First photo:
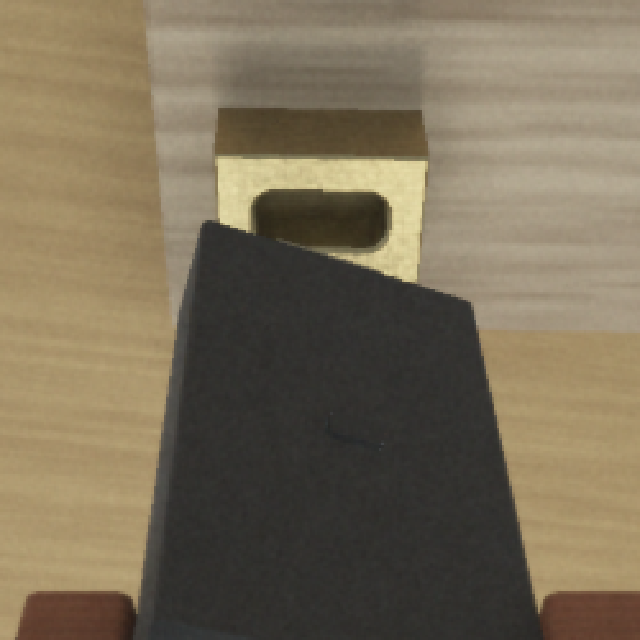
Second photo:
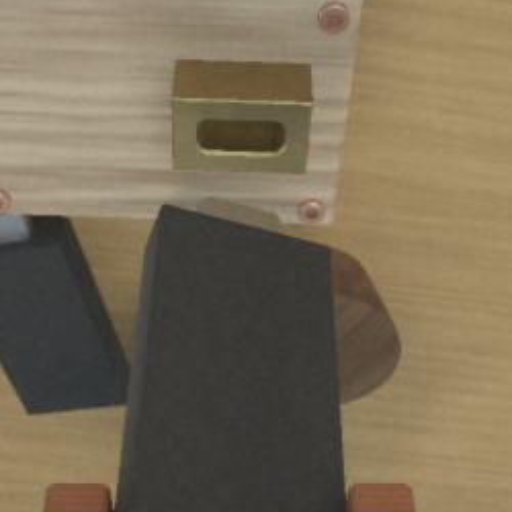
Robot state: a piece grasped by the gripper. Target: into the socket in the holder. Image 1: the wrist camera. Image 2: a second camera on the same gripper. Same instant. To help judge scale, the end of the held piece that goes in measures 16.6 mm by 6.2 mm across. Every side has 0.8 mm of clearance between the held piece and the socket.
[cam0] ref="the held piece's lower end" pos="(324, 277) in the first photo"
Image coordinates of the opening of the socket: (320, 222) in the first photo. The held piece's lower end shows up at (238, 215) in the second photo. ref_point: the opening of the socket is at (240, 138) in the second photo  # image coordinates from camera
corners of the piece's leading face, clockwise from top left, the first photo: (269, 235), (392, 274), (375, 316), (255, 280)
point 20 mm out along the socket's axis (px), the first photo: (322, 300)
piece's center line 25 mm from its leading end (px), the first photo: (327, 384)
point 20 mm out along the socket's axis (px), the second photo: (239, 200)
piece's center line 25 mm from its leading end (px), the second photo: (235, 314)
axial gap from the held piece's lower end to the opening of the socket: 20.4 mm
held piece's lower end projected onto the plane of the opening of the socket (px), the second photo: (239, 151)
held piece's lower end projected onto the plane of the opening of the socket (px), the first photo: (321, 198)

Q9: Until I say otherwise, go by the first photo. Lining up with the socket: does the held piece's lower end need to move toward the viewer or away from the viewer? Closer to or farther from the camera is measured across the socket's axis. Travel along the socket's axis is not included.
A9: away

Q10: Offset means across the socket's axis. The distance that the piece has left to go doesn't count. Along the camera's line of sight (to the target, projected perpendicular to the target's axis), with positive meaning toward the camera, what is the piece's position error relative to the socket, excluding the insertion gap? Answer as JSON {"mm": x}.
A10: {"mm": 3.3}

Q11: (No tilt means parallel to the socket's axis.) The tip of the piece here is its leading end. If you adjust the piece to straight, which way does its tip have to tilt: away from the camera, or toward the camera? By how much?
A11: Toward the camera, 3 degrees

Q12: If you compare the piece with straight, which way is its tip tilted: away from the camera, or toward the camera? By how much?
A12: Away from the camera, 3 degrees

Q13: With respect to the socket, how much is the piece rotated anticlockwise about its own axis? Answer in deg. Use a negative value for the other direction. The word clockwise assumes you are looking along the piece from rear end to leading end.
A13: -17

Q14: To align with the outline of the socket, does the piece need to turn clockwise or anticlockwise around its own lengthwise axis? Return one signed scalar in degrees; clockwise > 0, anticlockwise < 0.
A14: -17

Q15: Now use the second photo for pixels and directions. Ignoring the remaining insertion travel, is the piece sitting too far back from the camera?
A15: Yes.

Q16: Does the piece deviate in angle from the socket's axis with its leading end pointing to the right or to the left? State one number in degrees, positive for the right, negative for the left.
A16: 0
